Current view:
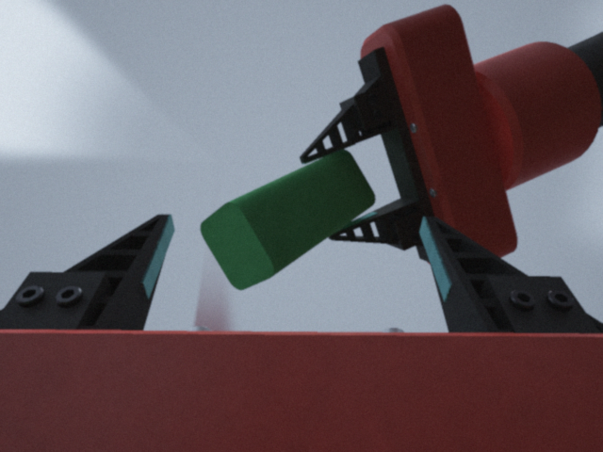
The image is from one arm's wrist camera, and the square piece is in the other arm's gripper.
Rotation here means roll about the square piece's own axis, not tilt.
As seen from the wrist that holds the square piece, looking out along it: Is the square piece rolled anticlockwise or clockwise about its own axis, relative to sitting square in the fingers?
Clockwise
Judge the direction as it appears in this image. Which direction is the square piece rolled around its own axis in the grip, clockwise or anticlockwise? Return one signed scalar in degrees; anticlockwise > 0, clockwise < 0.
14
